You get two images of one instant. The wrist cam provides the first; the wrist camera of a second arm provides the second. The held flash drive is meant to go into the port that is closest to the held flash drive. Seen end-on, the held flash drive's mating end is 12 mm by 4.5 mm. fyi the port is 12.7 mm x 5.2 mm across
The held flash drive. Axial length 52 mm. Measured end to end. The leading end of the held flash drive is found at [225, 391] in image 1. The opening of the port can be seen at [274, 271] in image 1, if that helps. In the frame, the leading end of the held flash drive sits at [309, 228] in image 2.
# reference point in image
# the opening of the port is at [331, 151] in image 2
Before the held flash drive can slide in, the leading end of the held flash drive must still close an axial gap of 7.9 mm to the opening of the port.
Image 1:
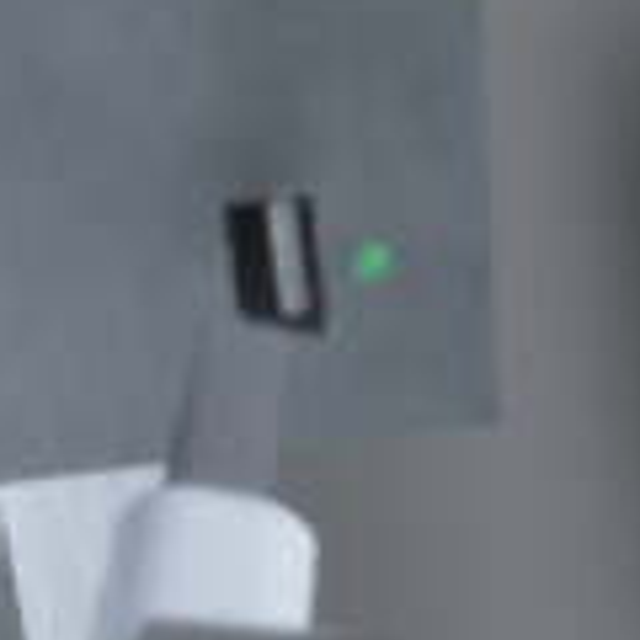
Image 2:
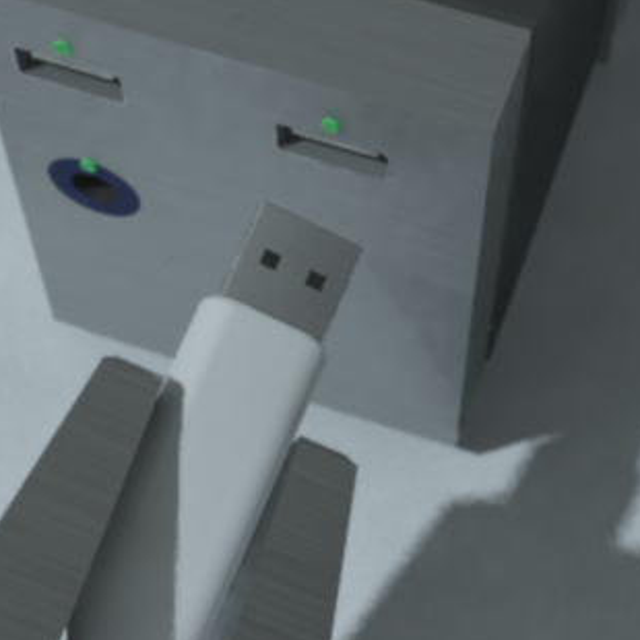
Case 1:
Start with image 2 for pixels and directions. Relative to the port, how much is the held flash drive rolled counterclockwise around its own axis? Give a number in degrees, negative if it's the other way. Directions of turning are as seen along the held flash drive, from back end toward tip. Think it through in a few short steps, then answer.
Across its tip, its midline runs from [259, 204] to [360, 252]
Matched to the port, that would run from [258, 209] to [361, 247]
So it's rolled about 17° clockwise
Final answer: -17
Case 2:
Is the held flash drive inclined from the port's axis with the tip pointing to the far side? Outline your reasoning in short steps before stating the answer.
Tip at [309, 228]
30 mm back along its center line: [197, 480]
If it were straight, that would be at [210, 471]
The difference has a component of 17.3 px to the far side
At about 3.32 px/mm, that's 17.3 / 3.32 = 5.2 mm
Its back end leans asin(5.2 / 30) = 10° that way, so its tip points to the near side
Final answer: no
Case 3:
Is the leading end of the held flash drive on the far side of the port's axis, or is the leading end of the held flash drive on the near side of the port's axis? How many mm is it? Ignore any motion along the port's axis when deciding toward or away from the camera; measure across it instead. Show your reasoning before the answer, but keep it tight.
Image 2: tip at [309, 228], port at [331, 151]
Image 1: tip at [225, 391], port at [274, 271]
Let g be the gap along the axis, d the offset away from image 2's camera, and s the offset to the right in image 2
s ≈ 0.9 mm
In image 2 it looks 8.4 mm out along the axis: 0.87 g + 0.5 d = 8.4
In image 1 it looks -3.4 mm across the axis (right is positive): -0.98 d - 0.18 s = -3.4
Solving: g = 7.8 mm, d = 3.3 mm
Final answer: 3.3 mm to the far side
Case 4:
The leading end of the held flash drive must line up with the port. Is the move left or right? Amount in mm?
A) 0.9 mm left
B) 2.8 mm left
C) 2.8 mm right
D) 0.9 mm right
A
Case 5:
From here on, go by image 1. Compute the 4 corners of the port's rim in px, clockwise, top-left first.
[216, 203], [310, 191], [328, 334], [241, 345]
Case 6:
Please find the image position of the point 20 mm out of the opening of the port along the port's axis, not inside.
[308, 569]
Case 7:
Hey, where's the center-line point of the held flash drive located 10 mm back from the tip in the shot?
[207, 539]
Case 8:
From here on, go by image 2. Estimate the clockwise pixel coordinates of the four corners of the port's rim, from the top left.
[275, 122], [388, 155], [387, 180], [277, 148]
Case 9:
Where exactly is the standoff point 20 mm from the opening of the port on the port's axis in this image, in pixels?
[268, 307]
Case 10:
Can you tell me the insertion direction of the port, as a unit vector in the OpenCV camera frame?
[0.34, -0.85, 0.40]
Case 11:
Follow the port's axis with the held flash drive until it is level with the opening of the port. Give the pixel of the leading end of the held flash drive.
[334, 169]
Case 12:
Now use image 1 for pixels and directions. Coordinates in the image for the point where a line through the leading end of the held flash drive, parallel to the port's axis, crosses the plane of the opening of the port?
[215, 281]
